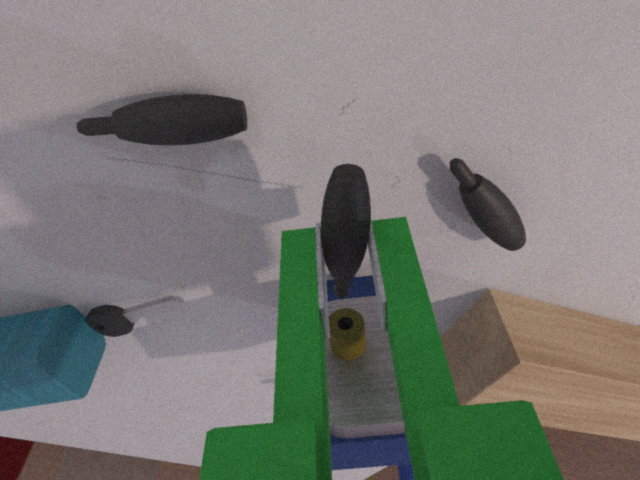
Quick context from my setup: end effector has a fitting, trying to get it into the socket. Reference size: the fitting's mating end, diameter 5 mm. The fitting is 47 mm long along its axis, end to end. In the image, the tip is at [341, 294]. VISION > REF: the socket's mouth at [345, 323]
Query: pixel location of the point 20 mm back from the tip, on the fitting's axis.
[343, 251]
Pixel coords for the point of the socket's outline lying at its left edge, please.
[337, 324]
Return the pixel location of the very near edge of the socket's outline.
[346, 330]
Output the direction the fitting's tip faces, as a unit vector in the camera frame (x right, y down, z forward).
[0.00, 0.73, 0.68]
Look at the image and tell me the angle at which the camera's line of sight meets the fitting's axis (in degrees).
40°
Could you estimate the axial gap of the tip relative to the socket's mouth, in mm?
7 mm
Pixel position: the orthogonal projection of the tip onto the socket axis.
[343, 309]
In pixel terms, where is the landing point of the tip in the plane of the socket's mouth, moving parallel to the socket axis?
[343, 308]
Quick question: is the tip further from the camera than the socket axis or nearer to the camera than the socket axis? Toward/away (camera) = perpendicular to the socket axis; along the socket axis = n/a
further
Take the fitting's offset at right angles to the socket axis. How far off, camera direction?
6 mm too far from the camera.
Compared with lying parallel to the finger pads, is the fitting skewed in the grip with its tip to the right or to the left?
left
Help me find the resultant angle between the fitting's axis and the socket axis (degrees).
7°
